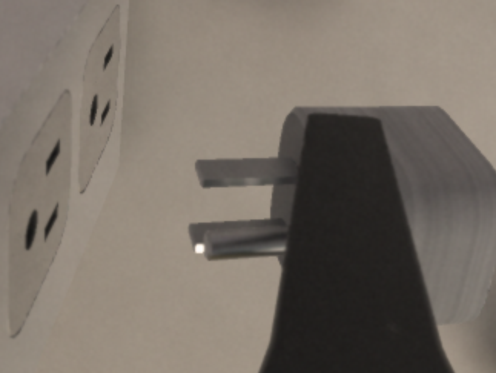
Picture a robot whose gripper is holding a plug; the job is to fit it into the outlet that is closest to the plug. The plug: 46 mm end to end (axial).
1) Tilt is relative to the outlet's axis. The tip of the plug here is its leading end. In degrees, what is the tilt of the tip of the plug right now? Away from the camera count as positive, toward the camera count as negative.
-14.1°

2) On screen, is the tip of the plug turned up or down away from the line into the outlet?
down

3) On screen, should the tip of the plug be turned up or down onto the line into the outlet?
up

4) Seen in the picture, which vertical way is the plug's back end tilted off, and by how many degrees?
Up, 9.4°
